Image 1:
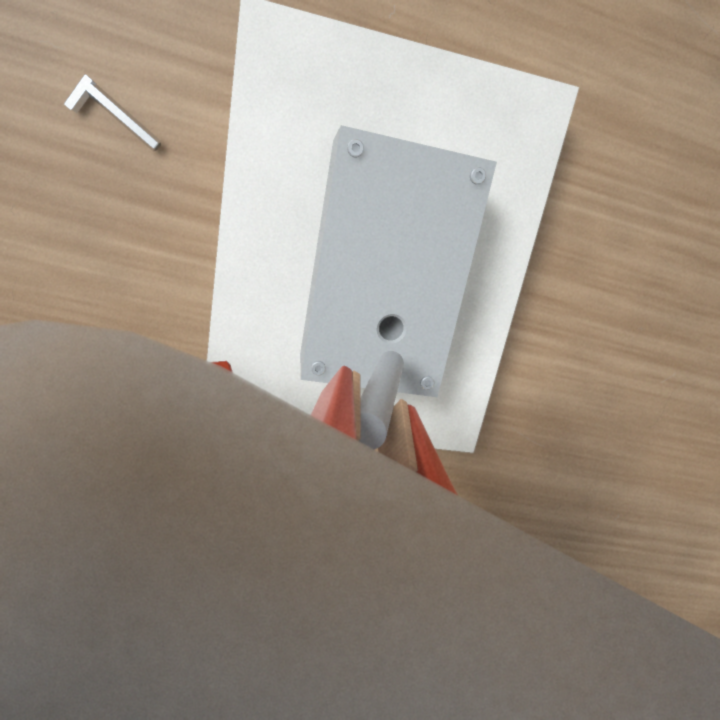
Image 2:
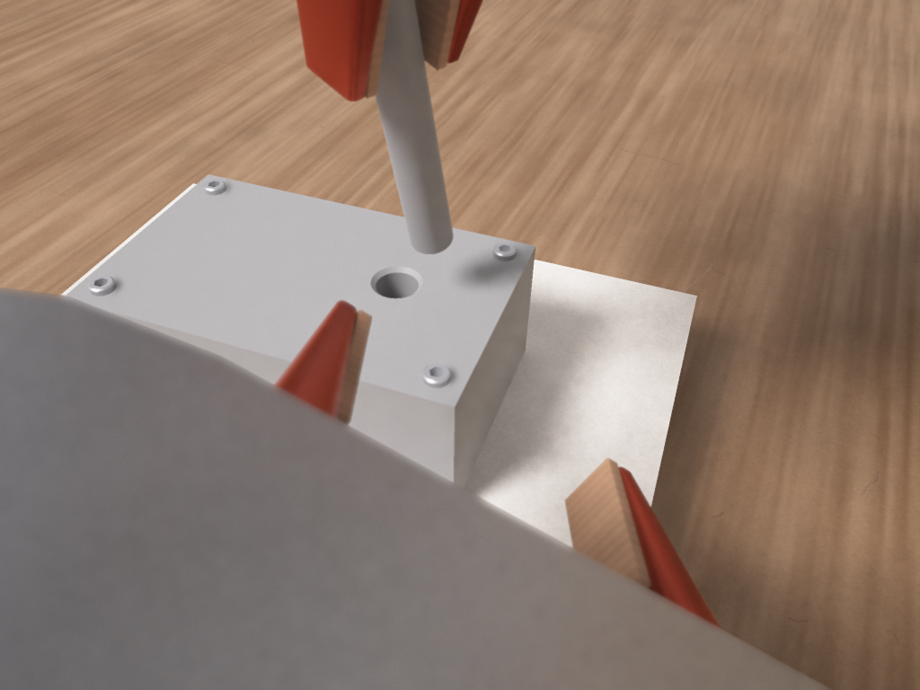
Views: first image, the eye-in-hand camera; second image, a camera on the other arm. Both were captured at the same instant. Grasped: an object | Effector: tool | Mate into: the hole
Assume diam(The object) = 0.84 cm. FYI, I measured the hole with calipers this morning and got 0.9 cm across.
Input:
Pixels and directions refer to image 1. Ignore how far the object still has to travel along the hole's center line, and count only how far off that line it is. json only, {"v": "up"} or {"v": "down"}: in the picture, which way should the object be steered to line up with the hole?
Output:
{"v": "up"}
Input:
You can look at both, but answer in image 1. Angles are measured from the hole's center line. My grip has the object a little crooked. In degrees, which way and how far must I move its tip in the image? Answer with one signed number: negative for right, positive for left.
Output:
16°
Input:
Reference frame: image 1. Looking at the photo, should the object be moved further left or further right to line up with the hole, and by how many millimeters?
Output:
Further right, 2.8 mm
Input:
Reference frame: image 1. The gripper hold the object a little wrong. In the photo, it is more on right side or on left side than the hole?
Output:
Left side
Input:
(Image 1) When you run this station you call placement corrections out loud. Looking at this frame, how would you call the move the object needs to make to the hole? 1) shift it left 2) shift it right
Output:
2
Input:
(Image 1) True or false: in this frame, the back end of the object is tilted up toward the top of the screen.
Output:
True
